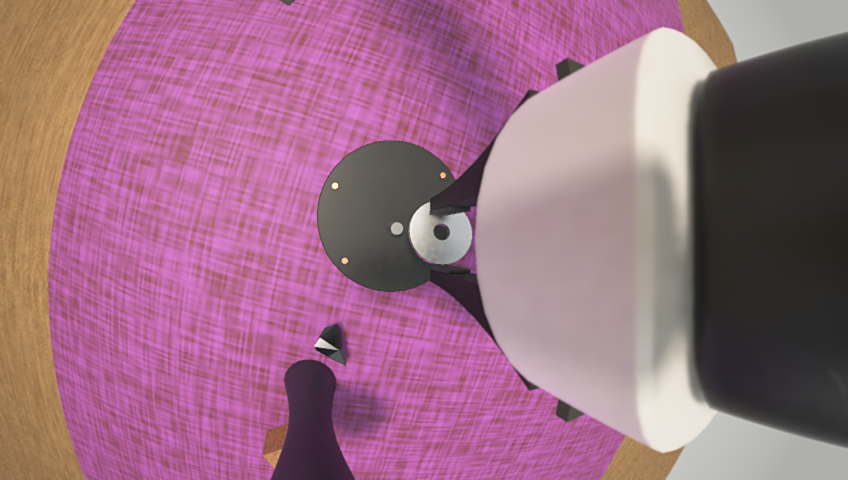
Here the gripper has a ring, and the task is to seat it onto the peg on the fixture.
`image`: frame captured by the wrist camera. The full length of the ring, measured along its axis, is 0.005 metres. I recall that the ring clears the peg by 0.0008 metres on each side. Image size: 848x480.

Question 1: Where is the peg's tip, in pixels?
(397, 228)
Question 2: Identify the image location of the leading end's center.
(439, 233)
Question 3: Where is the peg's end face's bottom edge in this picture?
(396, 234)
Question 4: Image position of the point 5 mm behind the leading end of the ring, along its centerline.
(441, 231)
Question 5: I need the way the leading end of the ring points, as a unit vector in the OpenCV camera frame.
[-0.23, 0.18, 0.96]
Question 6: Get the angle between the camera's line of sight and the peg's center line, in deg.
14°
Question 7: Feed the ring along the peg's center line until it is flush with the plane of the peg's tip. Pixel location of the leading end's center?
(422, 231)
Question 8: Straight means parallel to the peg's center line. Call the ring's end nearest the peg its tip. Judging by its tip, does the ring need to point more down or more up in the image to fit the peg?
up
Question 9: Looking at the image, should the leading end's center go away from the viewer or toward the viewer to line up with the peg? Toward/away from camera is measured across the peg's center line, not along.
toward
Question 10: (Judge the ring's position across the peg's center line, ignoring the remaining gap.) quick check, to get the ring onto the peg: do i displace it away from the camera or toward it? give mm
toward the camera, 17.6 mm
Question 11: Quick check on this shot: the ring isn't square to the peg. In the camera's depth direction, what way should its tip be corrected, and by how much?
Toward the camera, 7°
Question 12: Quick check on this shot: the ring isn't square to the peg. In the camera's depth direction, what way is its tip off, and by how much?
Away from the camera, 7°
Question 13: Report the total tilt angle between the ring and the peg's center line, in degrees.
15°
